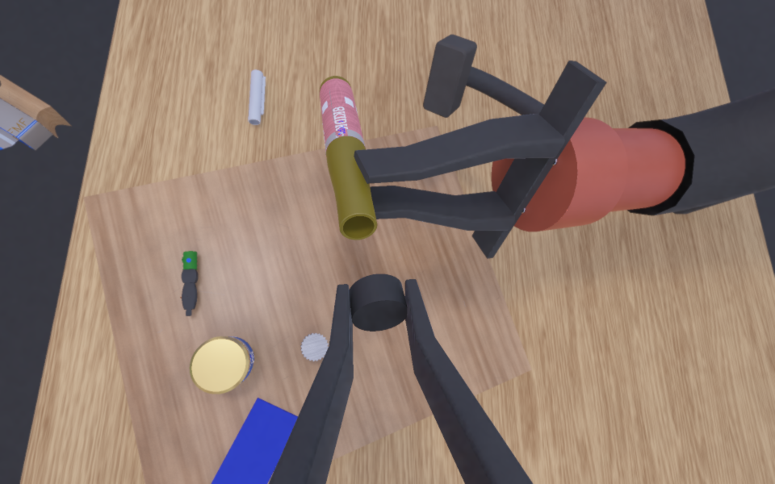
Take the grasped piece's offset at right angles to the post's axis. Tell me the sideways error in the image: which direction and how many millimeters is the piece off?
Right, 2.3 mm
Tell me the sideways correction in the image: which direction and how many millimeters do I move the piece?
Left, 2.3 mm
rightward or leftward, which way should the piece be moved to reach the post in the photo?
leftward
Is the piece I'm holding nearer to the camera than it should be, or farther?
It's farther than it should be.
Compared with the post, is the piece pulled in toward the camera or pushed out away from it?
Pushed out
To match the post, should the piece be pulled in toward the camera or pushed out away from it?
Pulled in
